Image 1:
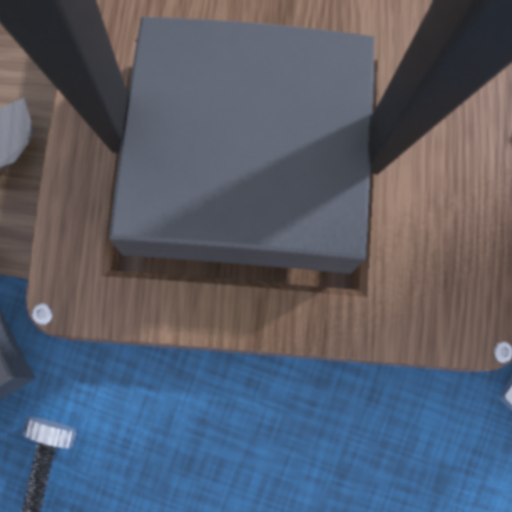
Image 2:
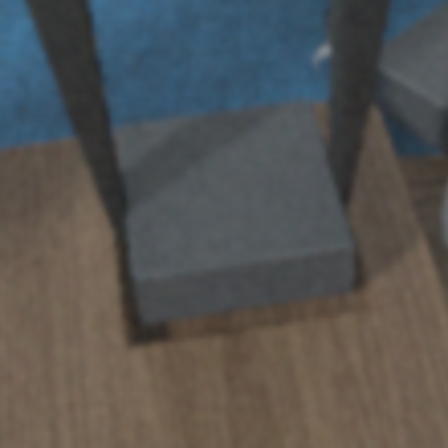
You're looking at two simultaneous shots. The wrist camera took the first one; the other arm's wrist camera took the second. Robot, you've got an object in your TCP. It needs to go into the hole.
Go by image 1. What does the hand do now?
It's lined up and straight, so push it straight in.
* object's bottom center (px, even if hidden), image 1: (245, 156)
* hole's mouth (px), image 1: (245, 158)
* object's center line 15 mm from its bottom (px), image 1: (247, 136)
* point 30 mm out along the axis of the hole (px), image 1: (248, 114)
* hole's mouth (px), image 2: (232, 234)
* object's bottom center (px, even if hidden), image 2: (232, 231)
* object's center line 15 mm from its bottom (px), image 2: (229, 197)
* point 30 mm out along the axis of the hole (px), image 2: (227, 164)
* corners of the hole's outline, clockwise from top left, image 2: (113, 171), (319, 141), (368, 304), (133, 341)
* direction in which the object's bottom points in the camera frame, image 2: [0.02, 0.67, 0.74]
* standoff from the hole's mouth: 1 mm
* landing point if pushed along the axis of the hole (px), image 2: (232, 234)
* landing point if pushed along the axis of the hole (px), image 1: (245, 158)

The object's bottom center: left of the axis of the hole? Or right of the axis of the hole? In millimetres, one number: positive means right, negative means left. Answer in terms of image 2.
0
